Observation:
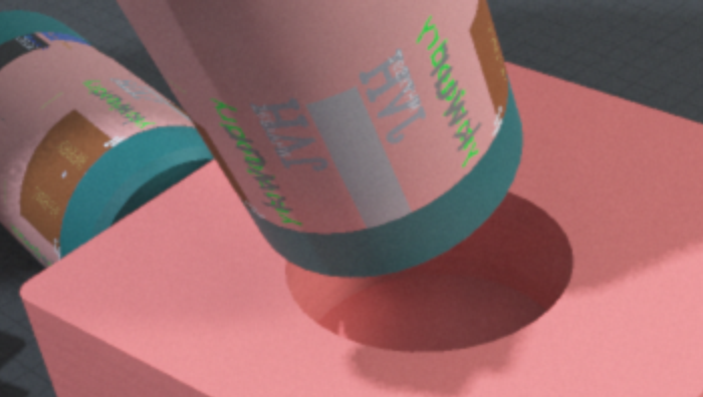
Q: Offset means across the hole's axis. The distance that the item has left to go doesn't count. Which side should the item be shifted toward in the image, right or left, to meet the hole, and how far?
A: Right, 6.5 mm
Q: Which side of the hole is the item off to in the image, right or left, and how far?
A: Left, 6.5 mm
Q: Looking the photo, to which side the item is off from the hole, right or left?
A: Left
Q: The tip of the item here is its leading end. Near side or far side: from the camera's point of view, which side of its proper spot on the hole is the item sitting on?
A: Far side
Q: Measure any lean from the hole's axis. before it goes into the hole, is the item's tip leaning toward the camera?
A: no
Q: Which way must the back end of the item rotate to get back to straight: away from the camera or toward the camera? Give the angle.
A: Away from the camera, 14°
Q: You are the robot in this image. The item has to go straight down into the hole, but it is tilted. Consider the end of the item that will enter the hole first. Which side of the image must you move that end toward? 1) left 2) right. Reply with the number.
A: 1
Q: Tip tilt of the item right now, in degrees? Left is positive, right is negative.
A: -14°
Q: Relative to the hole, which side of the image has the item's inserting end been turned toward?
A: Right
